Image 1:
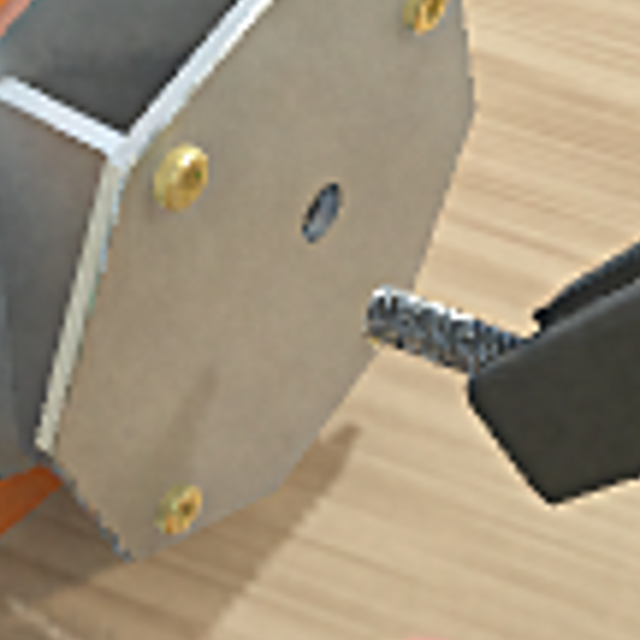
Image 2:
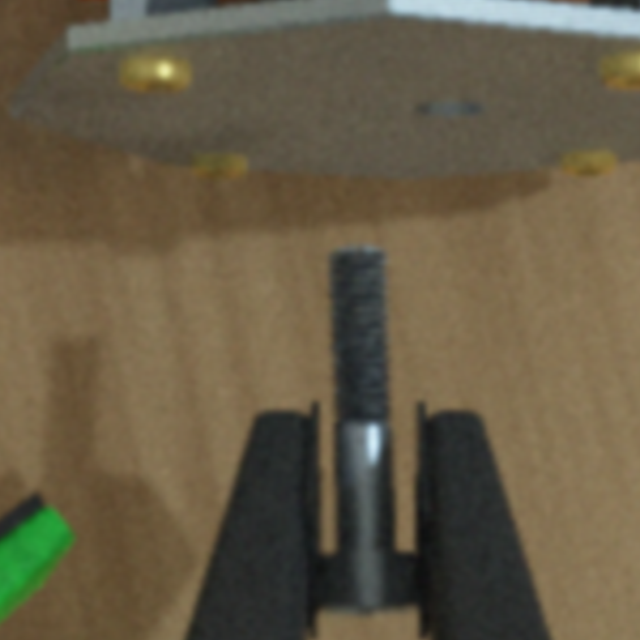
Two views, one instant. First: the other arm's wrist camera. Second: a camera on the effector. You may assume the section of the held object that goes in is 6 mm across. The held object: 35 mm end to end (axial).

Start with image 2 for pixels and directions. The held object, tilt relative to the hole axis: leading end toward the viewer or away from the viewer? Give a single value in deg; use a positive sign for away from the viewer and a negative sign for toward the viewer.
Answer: 7
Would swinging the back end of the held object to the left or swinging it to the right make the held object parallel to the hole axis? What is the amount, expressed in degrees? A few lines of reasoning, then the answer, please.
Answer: Leading end at (357, 252)
30 mm back along its center line: (367, 564)
If it were straight, that would be at (357, 565)
The difference has a component of 10.5 px to the right
At about 10.59 px/mm, that's 10.5 / 10.59 = 1.0 mm
Its back end leans asin(1.0 / 30) = 2° that way, so its leading end points to the left
Final answer: left, 2°
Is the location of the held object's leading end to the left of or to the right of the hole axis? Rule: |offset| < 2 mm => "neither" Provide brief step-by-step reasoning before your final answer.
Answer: Leading end at (357, 252), hole at (451, 108)
Gap along the axis ≈ 13.8 mm
Pushed straight in, it lands at (357, 110)
Its miss has a component of 93.3 px to the left
Scale that way ≈ 10.36 px/mm
Offset = 93.3 / 10.36 = 9.0 mm
Final answer: left
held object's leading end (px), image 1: (378, 310)
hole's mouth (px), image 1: (322, 213)
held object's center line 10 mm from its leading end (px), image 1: (461, 343)
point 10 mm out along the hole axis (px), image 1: (397, 250)
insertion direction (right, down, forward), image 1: [-0.81, -0.45, 0.37]
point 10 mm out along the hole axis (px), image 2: (451, 212)
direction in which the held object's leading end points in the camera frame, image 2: [-0.03, -0.99, 0.17]
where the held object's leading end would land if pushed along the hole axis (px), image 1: (272, 255)
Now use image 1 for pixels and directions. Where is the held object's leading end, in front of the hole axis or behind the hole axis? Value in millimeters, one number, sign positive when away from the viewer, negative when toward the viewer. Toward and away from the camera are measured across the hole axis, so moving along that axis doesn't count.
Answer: -6.2
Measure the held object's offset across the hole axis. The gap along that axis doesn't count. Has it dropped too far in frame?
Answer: Yes
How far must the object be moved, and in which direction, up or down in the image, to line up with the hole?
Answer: 6.5 mm up
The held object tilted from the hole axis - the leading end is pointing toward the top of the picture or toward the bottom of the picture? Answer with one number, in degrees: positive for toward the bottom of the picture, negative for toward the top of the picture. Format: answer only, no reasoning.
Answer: 6
